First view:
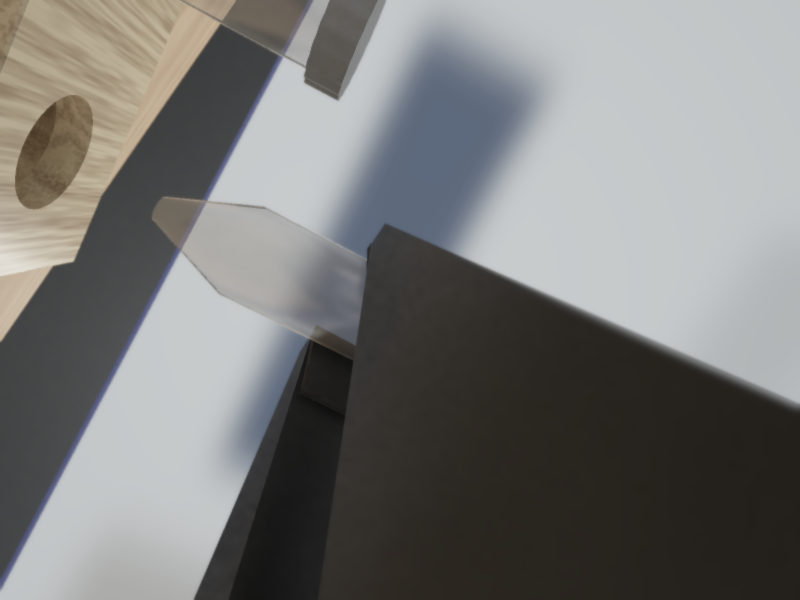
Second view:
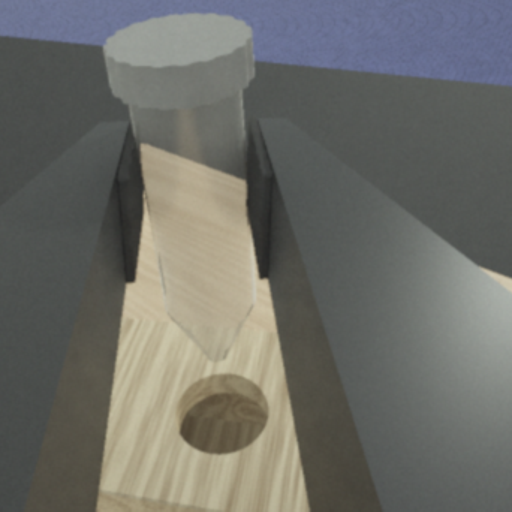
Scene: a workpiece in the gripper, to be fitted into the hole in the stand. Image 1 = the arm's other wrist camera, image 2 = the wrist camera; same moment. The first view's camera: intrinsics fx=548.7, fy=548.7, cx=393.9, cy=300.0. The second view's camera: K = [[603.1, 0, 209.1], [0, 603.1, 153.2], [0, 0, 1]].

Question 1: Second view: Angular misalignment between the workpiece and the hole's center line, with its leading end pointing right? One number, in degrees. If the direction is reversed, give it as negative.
-1
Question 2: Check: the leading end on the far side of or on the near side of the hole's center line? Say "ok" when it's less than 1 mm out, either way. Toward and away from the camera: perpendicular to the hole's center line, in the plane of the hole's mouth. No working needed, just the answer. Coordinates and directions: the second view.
ok
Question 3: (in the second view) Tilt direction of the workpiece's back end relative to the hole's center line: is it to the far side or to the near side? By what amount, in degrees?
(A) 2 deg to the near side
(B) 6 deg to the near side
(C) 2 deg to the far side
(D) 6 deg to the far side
A
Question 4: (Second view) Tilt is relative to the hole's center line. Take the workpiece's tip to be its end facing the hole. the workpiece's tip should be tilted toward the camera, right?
yes
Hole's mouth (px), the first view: [57, 153]
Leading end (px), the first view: [158, 208]
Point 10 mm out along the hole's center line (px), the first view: [117, 181]
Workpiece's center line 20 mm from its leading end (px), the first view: [268, 263]
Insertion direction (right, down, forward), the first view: [-0.89, -0.42, -0.17]
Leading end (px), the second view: [217, 353]
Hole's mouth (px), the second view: [221, 411]
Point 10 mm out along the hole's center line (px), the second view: [216, 378]
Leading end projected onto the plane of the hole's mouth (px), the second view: [226, 412]
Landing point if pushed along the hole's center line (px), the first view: [54, 158]
